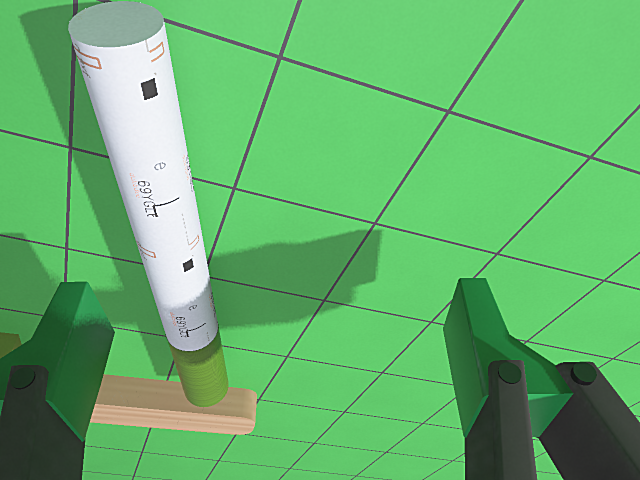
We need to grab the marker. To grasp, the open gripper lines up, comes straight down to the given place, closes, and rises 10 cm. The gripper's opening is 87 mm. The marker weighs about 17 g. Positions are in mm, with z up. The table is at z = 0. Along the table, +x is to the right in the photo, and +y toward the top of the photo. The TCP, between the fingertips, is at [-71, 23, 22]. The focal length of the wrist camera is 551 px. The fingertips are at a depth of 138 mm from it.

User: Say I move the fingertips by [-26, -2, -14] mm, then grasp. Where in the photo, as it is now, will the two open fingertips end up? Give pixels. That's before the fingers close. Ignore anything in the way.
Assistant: [21, 270] and [344, 267]

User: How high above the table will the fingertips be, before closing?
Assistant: 8 mm

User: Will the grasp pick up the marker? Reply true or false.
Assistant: true
